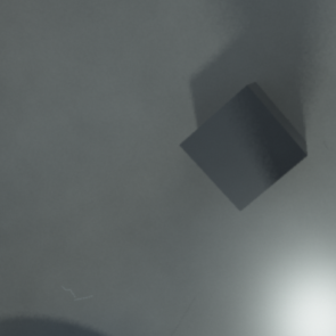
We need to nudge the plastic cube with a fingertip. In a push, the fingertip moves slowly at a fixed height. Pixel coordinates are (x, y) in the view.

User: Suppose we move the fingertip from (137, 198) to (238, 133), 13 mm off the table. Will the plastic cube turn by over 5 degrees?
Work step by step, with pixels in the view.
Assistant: In the view, it goes mostly right.
The center of mass is at (248, 143).
The push's line passes above the center of mass.
Pushing right, above the center of mass, turns it clockwise.
Answer: Yes
